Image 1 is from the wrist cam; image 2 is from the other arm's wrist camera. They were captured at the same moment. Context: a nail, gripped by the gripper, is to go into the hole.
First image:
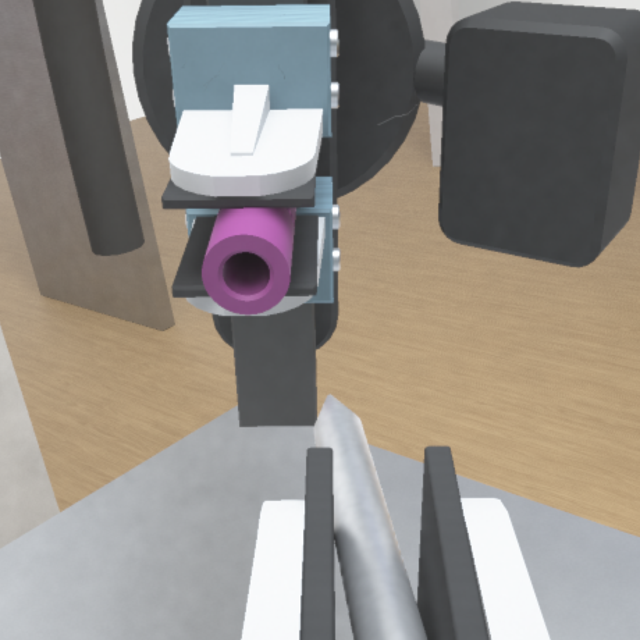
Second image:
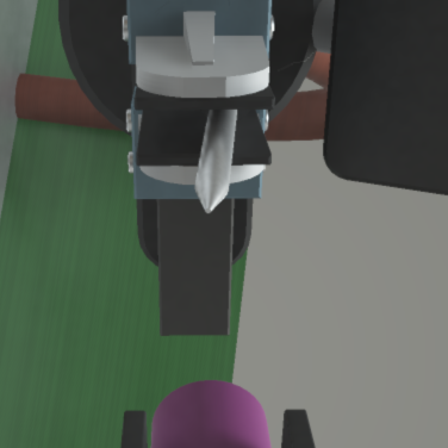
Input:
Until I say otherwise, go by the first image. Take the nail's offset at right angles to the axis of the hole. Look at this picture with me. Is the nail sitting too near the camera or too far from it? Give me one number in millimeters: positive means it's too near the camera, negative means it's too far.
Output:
+2.1 mm

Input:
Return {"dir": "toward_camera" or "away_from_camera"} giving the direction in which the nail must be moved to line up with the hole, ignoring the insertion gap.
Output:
{"dir": "away_from_camera"}

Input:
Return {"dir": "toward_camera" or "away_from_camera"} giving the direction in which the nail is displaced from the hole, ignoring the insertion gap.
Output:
{"dir": "toward_camera"}

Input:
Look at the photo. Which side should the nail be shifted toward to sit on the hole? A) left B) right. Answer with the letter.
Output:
A

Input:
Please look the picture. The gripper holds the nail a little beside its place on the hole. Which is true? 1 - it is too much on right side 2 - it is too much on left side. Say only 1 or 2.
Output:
1

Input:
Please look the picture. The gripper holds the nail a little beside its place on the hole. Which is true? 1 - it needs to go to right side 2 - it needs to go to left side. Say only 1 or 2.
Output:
2

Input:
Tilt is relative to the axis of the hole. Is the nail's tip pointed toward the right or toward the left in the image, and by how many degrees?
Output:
Toward the left, 6°

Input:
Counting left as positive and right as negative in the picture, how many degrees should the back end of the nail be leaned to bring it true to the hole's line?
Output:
6°

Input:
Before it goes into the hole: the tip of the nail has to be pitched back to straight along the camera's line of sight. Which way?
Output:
Toward the lens

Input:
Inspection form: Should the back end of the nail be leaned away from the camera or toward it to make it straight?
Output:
The back end should be leaned 7° away from the camera.

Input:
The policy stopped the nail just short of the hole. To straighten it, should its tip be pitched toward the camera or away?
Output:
Its tip should be pitched toward the camera.
